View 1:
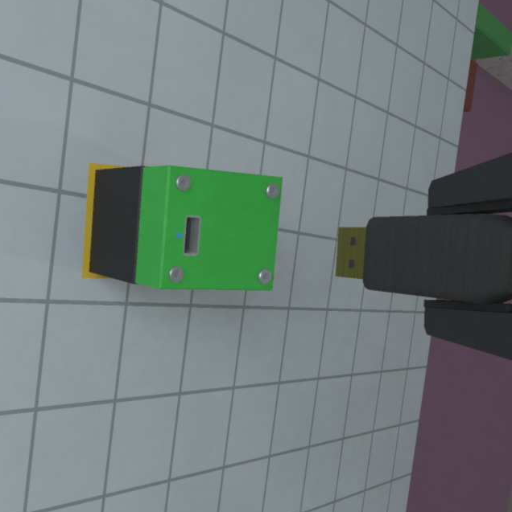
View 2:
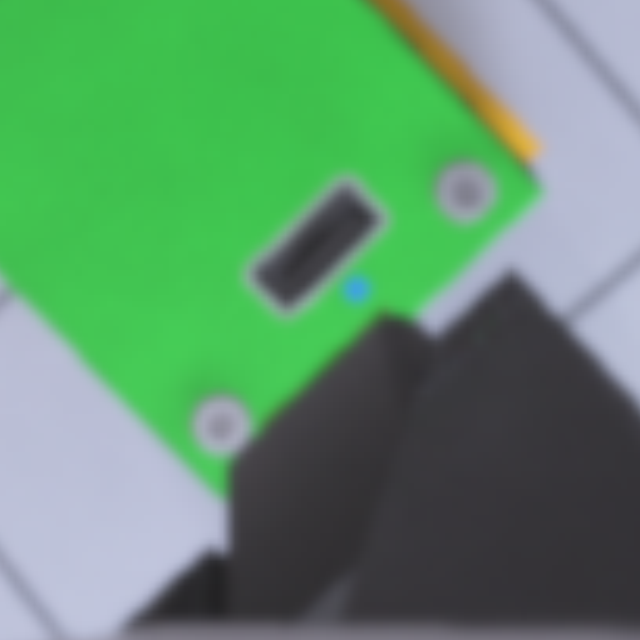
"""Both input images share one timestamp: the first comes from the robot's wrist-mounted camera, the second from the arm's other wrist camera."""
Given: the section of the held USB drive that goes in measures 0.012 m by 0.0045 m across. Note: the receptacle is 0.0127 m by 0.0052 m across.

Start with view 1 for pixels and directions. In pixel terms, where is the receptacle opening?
(191, 235)
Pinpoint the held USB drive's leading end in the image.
(344, 252)
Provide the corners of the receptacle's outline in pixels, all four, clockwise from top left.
(186, 217), (199, 217), (196, 254), (184, 253)
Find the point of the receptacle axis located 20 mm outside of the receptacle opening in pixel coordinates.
(225, 239)
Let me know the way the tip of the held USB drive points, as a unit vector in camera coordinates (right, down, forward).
[-0.31, -0.07, 0.95]
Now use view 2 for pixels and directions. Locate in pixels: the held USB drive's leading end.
(343, 387)
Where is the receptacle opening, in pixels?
(316, 247)
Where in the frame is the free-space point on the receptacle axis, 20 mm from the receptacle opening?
(316, 271)
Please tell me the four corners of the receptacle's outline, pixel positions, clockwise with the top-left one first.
(248, 274), (346, 180), (385, 220), (287, 314)
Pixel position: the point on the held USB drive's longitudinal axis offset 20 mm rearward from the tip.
(359, 471)
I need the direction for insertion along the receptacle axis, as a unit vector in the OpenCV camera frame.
[-0.01, -0.19, 0.98]
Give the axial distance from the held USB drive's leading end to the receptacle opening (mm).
73.4
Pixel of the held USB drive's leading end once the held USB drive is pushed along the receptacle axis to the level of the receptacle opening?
(337, 268)
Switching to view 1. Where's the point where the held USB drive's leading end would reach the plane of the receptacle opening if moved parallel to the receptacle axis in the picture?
(185, 235)
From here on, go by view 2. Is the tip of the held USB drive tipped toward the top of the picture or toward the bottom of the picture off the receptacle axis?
Up
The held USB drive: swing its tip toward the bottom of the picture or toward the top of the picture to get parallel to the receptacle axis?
Down
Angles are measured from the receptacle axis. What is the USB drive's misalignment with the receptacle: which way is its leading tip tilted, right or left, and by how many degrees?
Left, 2 degrees
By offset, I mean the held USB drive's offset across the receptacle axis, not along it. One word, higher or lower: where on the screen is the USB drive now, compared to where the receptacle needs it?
lower
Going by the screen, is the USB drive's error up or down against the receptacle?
The error is down on the screen.
